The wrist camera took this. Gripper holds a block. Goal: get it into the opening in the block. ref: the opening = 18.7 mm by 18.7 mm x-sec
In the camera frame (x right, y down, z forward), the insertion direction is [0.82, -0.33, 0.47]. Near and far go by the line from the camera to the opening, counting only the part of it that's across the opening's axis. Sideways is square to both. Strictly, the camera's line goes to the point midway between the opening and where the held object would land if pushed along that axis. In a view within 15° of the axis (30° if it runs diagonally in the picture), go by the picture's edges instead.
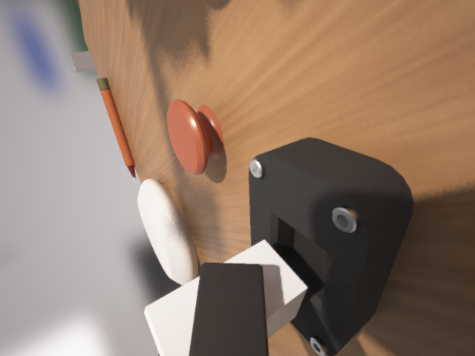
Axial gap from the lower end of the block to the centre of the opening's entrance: 3.3 mm
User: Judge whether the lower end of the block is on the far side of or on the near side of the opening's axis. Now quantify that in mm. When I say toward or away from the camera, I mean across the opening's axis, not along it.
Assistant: Far side, 6.8 mm
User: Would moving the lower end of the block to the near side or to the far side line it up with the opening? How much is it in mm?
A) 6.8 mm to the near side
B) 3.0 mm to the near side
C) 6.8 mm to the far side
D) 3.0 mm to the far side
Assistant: A
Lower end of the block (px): [281, 277]
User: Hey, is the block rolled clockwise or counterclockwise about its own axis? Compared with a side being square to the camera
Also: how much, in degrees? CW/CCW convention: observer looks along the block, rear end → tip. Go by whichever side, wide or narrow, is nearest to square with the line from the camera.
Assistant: Counterclockwise, 19°
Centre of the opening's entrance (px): [295, 259]
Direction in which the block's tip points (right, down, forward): [0.83, -0.33, 0.45]
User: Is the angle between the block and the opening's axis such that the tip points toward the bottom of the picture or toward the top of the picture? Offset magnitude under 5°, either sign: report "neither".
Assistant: neither
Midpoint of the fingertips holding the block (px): [231, 292]
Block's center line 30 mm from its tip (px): [191, 338]
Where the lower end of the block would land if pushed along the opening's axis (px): [289, 271]
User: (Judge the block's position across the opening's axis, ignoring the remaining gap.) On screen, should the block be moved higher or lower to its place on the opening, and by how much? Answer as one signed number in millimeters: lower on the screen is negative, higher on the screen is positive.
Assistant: +1.7 mm
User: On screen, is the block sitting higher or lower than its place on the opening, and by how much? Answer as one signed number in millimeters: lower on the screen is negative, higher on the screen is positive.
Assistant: -1.7 mm
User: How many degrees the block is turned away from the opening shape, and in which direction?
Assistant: 10° clockwise
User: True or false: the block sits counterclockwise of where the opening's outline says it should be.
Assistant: False.
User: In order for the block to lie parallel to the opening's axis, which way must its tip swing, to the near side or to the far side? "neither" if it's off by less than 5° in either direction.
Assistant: neither
